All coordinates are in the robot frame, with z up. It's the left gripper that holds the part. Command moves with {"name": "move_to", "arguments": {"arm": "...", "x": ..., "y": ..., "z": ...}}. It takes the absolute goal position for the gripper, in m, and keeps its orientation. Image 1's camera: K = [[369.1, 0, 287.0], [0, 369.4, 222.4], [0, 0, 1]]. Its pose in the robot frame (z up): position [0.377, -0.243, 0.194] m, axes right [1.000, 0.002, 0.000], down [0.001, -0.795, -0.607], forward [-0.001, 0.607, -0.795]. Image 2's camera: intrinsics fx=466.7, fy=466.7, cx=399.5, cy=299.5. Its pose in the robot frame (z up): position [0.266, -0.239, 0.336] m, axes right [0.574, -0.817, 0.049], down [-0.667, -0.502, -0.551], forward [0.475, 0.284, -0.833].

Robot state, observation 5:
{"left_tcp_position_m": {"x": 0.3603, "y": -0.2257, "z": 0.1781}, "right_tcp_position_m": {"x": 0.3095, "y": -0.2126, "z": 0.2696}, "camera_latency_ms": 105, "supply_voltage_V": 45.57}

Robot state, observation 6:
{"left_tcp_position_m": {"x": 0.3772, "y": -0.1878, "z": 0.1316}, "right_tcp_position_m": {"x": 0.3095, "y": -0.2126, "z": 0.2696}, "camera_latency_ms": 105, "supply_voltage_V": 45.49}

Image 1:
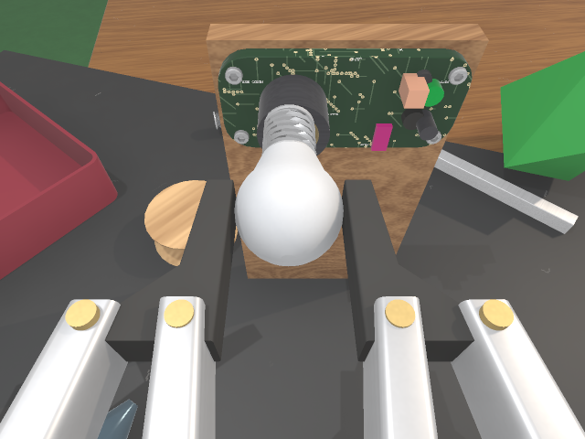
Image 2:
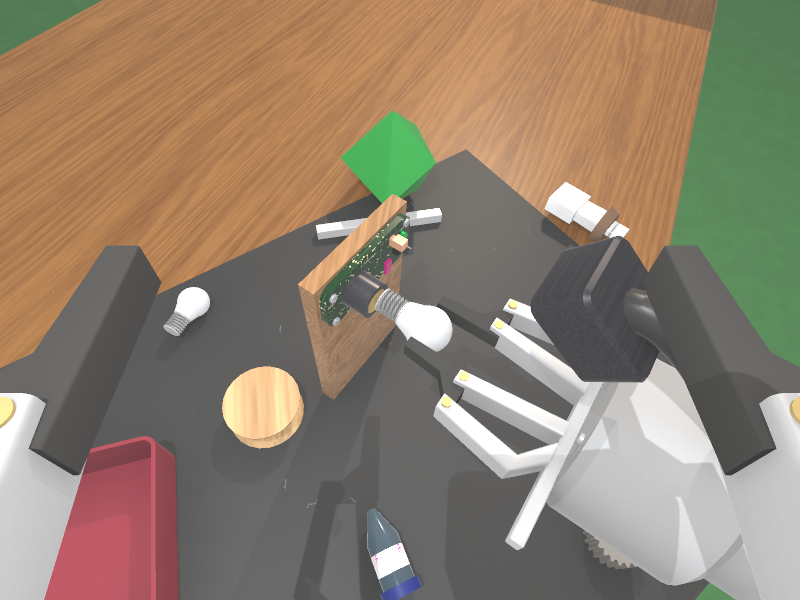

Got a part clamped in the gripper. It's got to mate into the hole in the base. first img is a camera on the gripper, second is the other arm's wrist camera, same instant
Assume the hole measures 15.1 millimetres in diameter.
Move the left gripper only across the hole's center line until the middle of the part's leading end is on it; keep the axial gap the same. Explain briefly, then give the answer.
Now at {"x": 0.3772, "y": -0.1878, "z": 0.1316}
Move by {"x": 0.0012, "y": 0.0000, "z": -0.0081}
x: 0.3772 + 0.0012 = 0.3784
y: -0.1878 + 0.0000 = -0.1878
z: 0.1316 - 0.0081 = 0.1235
=> {"name": "move_to", "arguments": {"arm": "left", "x": 0.3784, "y": -0.1878, "z": 0.1235}}
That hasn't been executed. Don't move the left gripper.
{"name": "move_to", "arguments": {"arm": "left", "x": 0.3772, "y": -0.1878, "z": 0.1316}}
